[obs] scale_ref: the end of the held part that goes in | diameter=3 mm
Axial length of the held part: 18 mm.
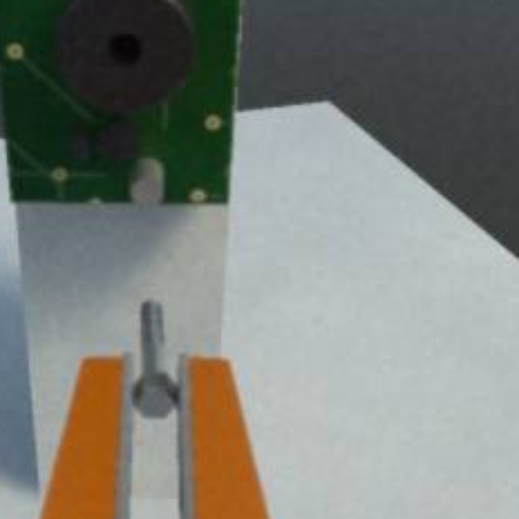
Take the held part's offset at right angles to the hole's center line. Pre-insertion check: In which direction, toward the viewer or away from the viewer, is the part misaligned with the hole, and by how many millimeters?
Away from the viewer, 35.0 mm
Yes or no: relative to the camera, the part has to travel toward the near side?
Yes
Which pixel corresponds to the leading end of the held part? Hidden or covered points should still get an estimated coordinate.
[151, 308]
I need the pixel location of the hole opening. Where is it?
[125, 49]
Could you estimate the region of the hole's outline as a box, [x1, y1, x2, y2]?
[107, 33, 142, 66]
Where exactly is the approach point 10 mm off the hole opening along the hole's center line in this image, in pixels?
[121, 82]
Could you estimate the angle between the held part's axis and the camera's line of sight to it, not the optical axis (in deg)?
37
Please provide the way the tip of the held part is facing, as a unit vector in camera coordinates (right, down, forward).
[-0.03, -0.51, 0.86]
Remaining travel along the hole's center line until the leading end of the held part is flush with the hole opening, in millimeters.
1.9 mm
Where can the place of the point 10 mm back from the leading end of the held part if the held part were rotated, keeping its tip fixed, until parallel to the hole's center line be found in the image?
[150, 357]
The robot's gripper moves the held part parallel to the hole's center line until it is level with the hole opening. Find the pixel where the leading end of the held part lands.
[151, 299]
